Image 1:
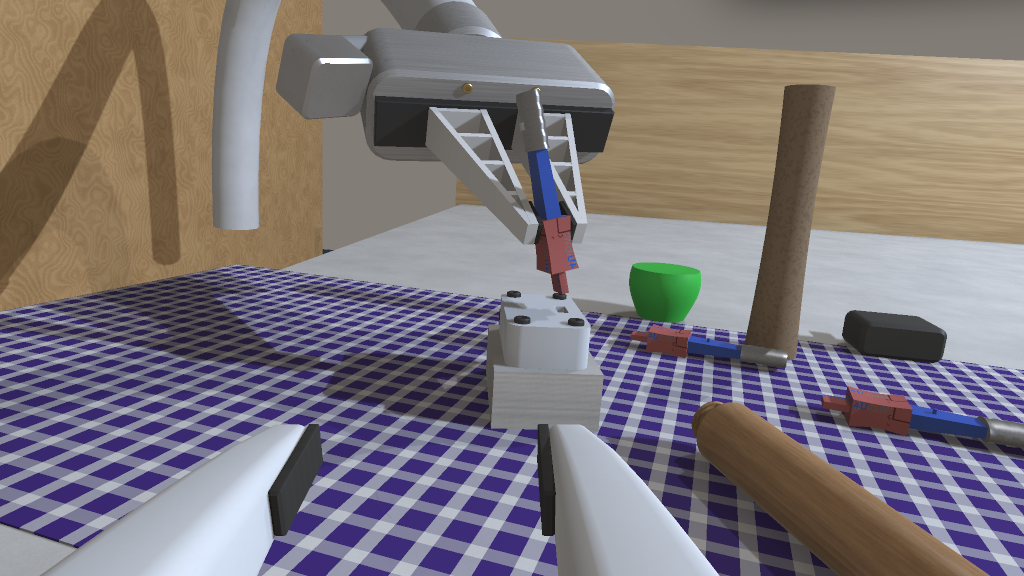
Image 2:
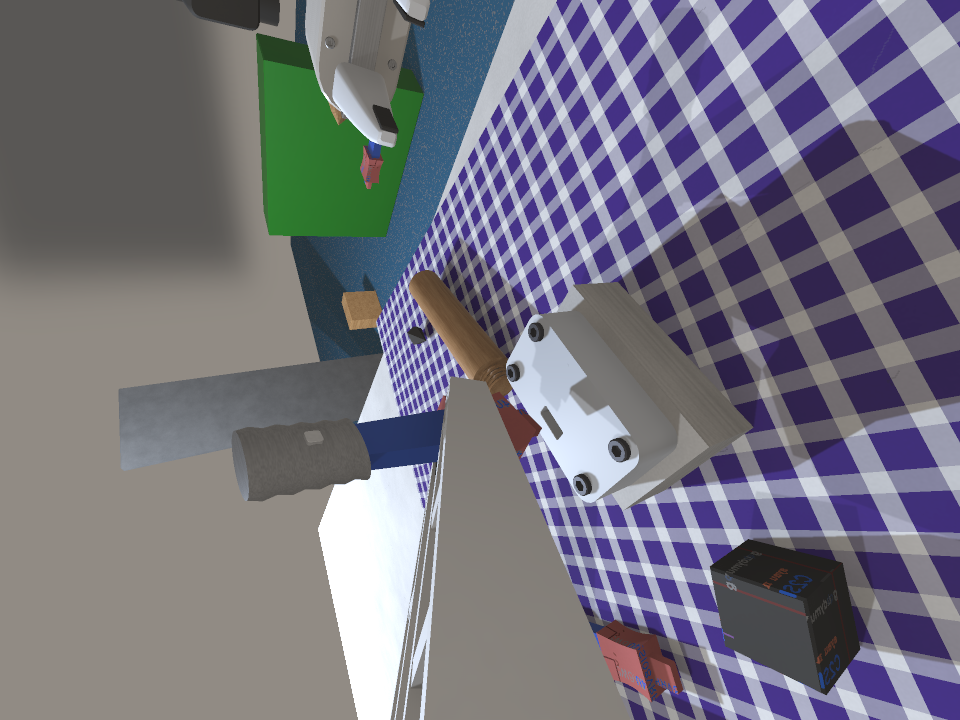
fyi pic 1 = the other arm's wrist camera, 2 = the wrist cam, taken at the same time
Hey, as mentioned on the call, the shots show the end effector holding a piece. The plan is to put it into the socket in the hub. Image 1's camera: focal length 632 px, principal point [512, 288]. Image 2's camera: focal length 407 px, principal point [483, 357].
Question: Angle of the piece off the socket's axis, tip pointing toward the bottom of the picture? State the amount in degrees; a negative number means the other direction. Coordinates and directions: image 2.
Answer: 5

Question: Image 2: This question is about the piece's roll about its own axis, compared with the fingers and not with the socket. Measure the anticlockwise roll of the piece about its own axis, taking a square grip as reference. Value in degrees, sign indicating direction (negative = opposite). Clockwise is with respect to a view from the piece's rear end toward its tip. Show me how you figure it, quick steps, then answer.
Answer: Across its tip, its midline runs from [521, 413] to [540, 431]
Square in the fingers, that would run from [521, 413] to [540, 431]
So it's rolled about 0°
So: 0

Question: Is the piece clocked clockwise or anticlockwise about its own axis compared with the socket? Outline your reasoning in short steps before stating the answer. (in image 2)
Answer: Across its tip, its midline runs from [521, 413] to [540, 431]
Matched to the socket, that would run from [523, 410] to [538, 434]
So it's rolled about 14° anticlockwise
So: anticlockwise

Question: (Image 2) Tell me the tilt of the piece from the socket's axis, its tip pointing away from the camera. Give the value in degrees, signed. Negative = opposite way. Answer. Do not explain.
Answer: 13
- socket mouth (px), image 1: [561, 309]
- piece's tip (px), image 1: [561, 291]
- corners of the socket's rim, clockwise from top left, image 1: [554, 306], [564, 306], [568, 312], [557, 312]
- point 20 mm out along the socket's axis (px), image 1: [565, 261]
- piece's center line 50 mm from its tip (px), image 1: [540, 167]
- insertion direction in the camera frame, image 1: [-0.06, 0.98, 0.21]
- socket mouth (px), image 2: [551, 422]
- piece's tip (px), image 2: [530, 422]
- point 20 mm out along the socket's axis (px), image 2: [498, 437]
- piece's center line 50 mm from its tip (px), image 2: [383, 443]
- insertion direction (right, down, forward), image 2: [0.85, -0.14, 0.51]
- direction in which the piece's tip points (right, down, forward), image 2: [0.74, 0.01, 0.67]
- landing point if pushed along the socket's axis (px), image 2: [549, 416]
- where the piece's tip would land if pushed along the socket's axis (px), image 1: [559, 310]
